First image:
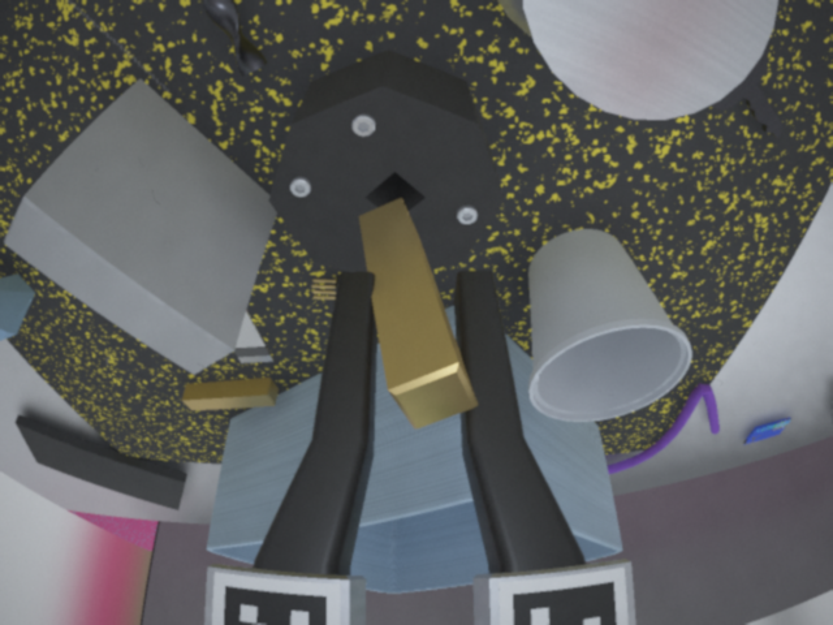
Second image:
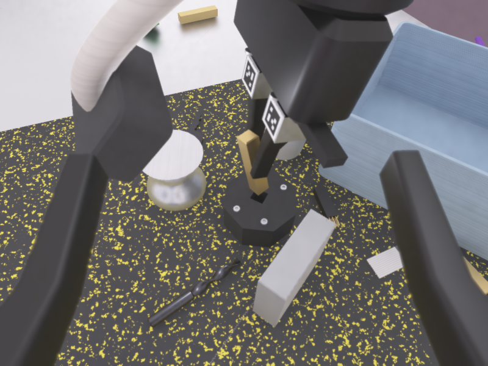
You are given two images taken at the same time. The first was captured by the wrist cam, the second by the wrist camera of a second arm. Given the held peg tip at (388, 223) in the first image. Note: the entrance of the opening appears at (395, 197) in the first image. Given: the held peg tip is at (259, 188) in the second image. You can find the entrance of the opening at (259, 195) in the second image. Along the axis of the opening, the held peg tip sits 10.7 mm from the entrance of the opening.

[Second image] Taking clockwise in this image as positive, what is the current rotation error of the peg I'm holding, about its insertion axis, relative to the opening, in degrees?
+24°
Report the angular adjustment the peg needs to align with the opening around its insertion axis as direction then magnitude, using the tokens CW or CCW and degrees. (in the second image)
CCW 24
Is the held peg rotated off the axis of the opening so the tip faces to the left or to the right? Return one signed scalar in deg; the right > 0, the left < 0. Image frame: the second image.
13
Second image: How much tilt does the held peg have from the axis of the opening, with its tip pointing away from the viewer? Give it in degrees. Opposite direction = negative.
-5
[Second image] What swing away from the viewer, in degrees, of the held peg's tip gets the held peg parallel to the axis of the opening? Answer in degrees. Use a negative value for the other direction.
5
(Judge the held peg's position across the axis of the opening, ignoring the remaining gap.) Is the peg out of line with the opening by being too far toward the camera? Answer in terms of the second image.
Yes
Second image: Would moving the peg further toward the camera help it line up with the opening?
No
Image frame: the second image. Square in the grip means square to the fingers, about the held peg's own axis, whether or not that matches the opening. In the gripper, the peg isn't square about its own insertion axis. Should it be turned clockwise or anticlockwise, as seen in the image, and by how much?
clockwise, 20°
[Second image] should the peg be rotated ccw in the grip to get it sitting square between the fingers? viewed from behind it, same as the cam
no
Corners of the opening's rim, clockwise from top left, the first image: (364, 197), (395, 171), (426, 197), (395, 221)
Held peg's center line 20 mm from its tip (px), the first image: (403, 281)
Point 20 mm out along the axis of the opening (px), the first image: (392, 259)
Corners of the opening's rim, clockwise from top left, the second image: (256, 188), (268, 193), (262, 203), (249, 198)
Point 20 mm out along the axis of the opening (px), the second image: (261, 178)
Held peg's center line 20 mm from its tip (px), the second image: (254, 167)
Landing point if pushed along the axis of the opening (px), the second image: (258, 197)
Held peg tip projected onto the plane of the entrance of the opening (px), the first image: (390, 193)
